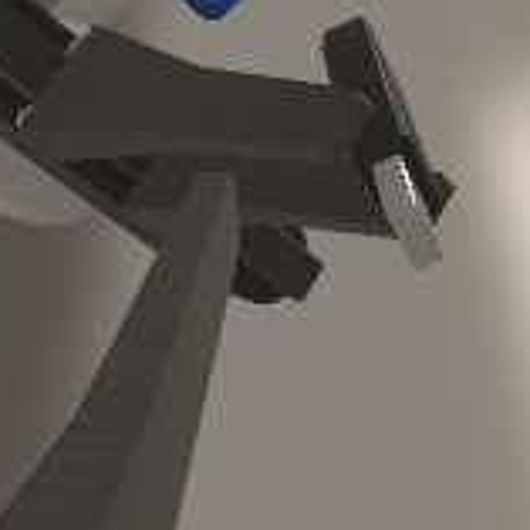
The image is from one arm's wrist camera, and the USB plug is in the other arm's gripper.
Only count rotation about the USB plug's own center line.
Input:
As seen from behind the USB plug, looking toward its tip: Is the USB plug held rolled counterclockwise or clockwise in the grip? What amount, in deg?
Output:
counterclockwise, 16 degrees
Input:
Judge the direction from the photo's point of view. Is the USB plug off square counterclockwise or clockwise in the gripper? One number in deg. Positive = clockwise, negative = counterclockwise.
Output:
16
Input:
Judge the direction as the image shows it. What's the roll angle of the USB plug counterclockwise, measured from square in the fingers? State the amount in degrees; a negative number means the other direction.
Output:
-16
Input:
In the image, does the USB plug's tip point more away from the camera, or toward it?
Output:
toward
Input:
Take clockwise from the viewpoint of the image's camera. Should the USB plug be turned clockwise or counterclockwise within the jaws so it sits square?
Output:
counterclockwise
